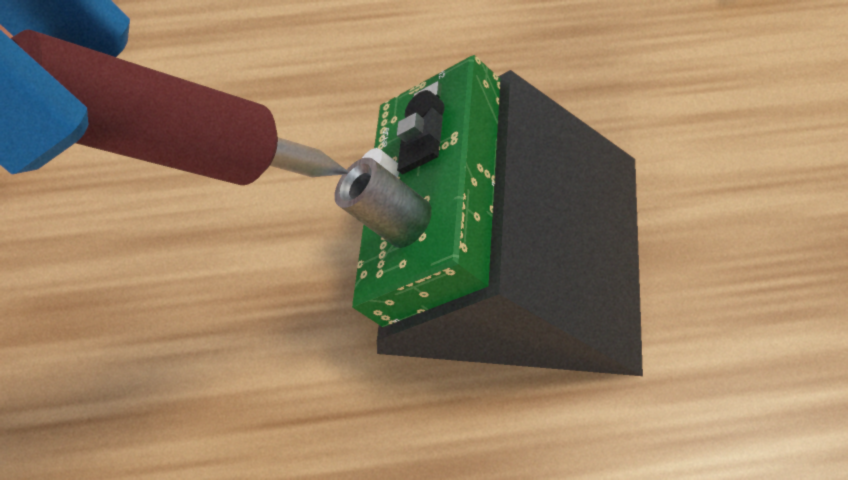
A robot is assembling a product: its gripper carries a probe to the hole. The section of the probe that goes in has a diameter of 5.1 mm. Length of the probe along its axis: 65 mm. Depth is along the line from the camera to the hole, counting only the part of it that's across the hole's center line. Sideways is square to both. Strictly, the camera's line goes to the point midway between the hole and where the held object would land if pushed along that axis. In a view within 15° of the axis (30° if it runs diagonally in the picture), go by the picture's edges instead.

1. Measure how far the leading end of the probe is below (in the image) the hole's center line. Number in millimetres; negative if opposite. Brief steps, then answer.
Tip at (346, 172), hole at (355, 182)
Gap along the axis ≈ 1.9 mm
Pushed straight in, it lands at (354, 178)
Its miss has a component of 2.7 px up in the image
Scale that way ≈ 5.58 px/mm
Offset = 2.7 / 5.58 = 0.5 mm
So: -0.5
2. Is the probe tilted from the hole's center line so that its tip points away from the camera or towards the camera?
Away
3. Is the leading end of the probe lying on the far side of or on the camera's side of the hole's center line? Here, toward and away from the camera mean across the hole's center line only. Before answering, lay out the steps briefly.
Tip at (346, 172), hole at (355, 182)
Gap along the axis ≈ 1.9 mm
Pushed straight in, it lands at (354, 178)
Its miss has a component of 3.6 px away from the camera
Scale that way ≈ 2.91 px/mm
Offset = 3.6 / 2.91 = 1.2 mm
So: Far side
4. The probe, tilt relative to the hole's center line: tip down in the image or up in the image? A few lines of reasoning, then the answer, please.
Tip at (346, 172)
50 mm back along its center line: (97, 100)
If it were straight, that would be at (120, 3)
The difference has a component of 90.0 px down in the image
At about 6.65 px/mm, that's 90.0 / 6.65 = 13.5 mm
Its rear end leans asin(13.5 / 50) = 16° that way, so its tip points up in the image
So: Up
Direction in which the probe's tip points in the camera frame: [0.70, 0.17, 0.70]
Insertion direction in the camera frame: [0.66, 0.48, 0.58]
